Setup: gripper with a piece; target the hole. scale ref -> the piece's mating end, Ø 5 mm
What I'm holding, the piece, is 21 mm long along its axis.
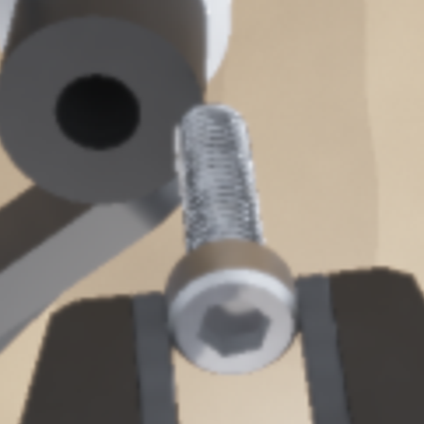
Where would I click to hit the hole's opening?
(97, 112)
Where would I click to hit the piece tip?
(211, 132)
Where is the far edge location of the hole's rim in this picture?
(94, 150)
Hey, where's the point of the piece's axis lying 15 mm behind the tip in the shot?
(227, 267)
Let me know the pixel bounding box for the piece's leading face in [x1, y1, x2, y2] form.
[175, 102, 247, 162]
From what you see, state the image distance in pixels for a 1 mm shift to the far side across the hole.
12.9
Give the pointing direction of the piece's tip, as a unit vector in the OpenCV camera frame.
[0.01, -0.52, 0.85]
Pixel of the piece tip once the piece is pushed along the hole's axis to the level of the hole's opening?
(212, 112)
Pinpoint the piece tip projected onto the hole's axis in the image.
(94, 133)
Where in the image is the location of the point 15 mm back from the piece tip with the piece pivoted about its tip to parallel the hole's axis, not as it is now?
(205, 251)
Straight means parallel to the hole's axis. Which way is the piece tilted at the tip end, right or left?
Left
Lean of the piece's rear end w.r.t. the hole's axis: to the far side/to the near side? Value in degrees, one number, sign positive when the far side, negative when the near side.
3.8
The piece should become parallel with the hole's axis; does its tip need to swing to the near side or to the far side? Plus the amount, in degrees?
Far side, 3.8°
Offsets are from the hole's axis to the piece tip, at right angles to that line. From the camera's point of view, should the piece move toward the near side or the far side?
Toward the far side.
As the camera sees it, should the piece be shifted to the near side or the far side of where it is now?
the far side
